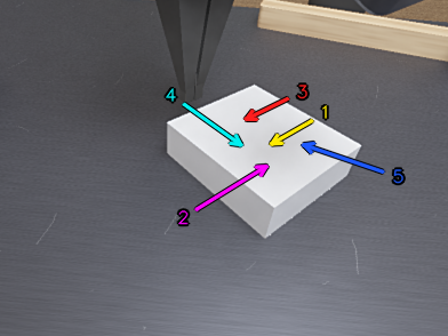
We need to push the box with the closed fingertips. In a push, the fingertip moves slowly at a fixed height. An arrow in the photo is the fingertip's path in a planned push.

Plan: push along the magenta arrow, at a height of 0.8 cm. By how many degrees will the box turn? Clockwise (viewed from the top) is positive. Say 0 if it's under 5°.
-13

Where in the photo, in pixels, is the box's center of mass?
(258, 149)

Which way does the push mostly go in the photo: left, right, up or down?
right

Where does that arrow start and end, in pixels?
From (196, 209) to (266, 166)
